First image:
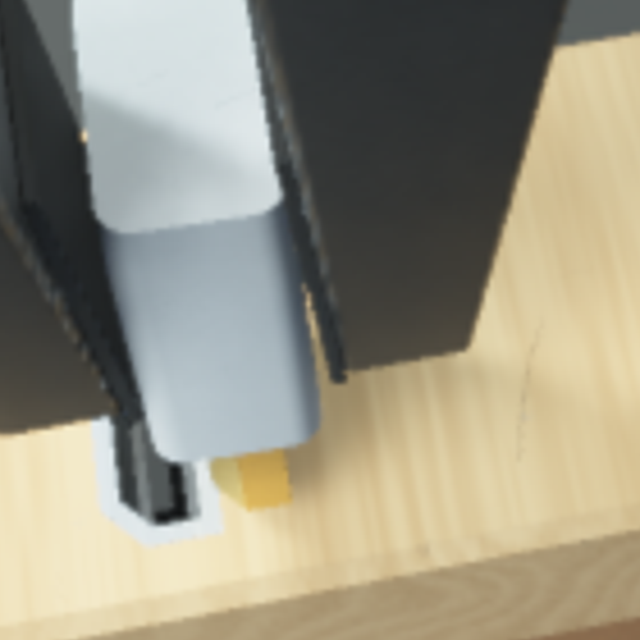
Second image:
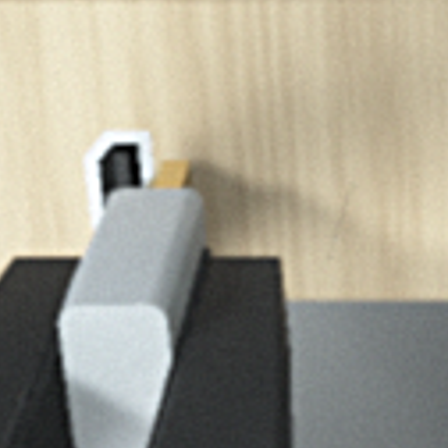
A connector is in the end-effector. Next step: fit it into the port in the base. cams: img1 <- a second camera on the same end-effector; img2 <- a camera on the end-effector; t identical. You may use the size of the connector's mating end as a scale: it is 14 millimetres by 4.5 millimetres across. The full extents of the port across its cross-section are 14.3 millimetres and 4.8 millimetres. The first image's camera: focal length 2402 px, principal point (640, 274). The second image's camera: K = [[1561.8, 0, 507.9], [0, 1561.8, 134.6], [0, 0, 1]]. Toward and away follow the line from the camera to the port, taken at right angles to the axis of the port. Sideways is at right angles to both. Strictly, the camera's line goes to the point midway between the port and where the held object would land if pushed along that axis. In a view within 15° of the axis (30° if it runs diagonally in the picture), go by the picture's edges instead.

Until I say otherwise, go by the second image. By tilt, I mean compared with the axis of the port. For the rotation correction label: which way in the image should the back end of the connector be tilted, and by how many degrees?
Left, 3°
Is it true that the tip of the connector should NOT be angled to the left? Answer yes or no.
yes
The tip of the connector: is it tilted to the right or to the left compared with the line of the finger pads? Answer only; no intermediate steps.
left
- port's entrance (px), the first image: (150, 424)
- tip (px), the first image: (240, 410)
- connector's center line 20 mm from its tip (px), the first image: (204, 232)
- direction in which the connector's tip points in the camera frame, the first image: [-0.04, 0.53, 0.85]
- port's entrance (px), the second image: (123, 202)
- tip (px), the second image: (174, 219)
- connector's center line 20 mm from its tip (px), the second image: (143, 312)
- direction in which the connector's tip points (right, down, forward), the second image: [-0.05, -0.39, 0.92]
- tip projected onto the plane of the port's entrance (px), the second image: (177, 212)
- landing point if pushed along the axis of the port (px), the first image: (244, 423)
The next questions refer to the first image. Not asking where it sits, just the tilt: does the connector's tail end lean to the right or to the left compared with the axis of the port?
right
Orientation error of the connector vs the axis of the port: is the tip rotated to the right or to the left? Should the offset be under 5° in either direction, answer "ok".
ok
